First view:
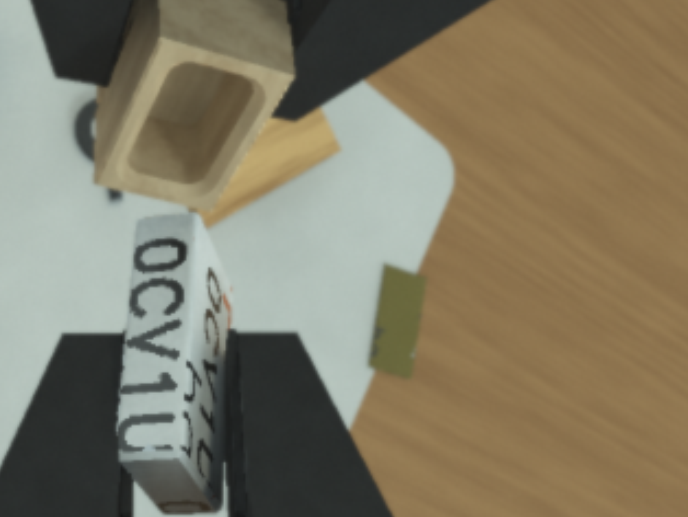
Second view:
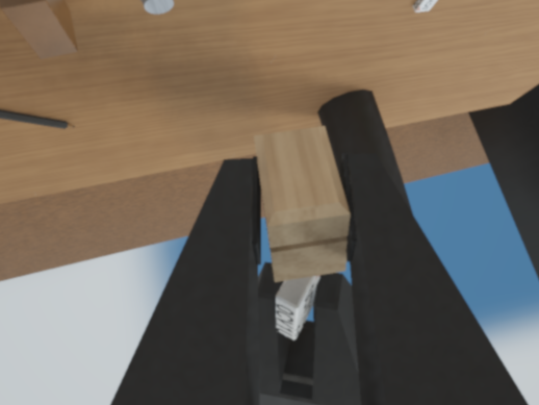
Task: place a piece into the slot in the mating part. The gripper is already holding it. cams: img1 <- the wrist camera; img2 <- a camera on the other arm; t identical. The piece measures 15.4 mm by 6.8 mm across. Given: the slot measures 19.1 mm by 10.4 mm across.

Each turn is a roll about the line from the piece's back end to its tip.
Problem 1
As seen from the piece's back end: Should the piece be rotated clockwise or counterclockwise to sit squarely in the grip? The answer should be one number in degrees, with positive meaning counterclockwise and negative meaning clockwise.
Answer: -17

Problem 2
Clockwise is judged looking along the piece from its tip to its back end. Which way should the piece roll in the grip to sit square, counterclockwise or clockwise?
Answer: Counterclockwise
